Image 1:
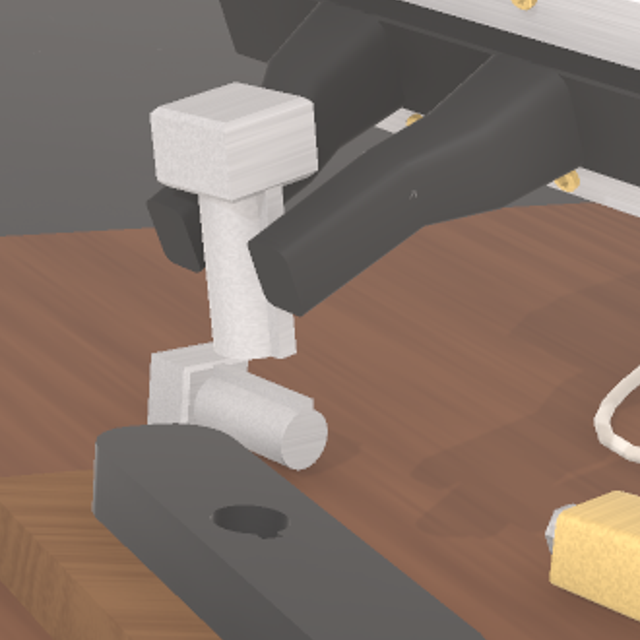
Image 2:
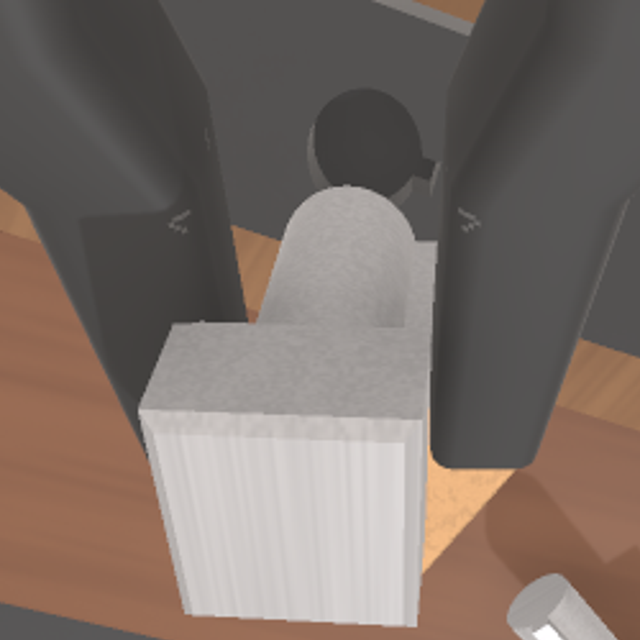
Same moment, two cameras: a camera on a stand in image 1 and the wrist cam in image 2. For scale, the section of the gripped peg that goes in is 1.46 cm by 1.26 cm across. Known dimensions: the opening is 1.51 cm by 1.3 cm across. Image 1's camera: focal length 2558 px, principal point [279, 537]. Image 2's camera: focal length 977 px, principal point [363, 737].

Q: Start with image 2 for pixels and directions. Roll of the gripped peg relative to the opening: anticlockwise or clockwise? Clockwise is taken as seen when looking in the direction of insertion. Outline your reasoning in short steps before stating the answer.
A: Across its tip, its midline runs from [271, 256] to [428, 260]
Matched to the opening, that would run from [273, 233] to [424, 282]
So it's rolled about 17° anticlockwise
Final answer: anticlockwise

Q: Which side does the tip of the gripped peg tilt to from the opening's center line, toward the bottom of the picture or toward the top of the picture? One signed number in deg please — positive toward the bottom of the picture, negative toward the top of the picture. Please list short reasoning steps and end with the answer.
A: Tip at [349, 258]
30 mm back along its center line: [306, 453]
If it were straight, that would be at [323, 391]
The difference has a component of 65.8 px toward the bottom of the picture
At about 13.37 px/mm, that's 65.8 / 13.37 = 4.9 mm
Its rear end leans asin(4.9 / 30) = 9° that way, so its tip points toward the top of the picture
Final answer: -9

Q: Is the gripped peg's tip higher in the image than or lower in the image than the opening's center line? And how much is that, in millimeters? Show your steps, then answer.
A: Tip at [349, 258], opening at [364, 156]
Gap along the axis ≈ 30.1 mm
Pushed straight in, it lands at [365, 177]
Its miss has a component of 21.4 px toward the bottom of the picture
Scale that way ≈ 9.9 px/mm
Offset = 21.4 / 9.9 = 2.2 mm
Final answer: lower, 2.2 mm

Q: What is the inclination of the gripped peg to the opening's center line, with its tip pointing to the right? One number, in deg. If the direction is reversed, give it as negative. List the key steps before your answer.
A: Tip at [349, 258]
30 mm back along its center line: [306, 453]
If it were straight, that would be at [323, 391]
The difference has a component of 19.8 px to the left
At about 13.93 px/mm, that's 19.8 / 13.93 = 1.4 mm
Its rear end leans asin(1.4 / 30) = 3° that way, so its tip points to the right
Final answer: 3
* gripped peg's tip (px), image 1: [253, 344]
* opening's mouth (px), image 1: [250, 519]
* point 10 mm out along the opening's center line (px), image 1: [254, 461]
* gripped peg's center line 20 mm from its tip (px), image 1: [242, 224]
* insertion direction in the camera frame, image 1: [-0.07, 0.93, 0.36]
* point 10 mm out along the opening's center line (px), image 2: [359, 178]
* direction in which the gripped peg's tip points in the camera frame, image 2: [0.10, -0.78, 0.62]
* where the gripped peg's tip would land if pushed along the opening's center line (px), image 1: [241, 522]

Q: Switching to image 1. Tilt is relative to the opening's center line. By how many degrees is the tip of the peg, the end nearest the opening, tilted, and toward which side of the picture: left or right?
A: 9° to the right

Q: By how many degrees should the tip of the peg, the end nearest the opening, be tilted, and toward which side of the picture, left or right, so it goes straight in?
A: 9° to the left

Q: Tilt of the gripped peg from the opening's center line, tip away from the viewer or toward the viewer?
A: away

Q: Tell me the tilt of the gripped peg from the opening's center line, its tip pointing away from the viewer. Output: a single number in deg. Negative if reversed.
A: 4
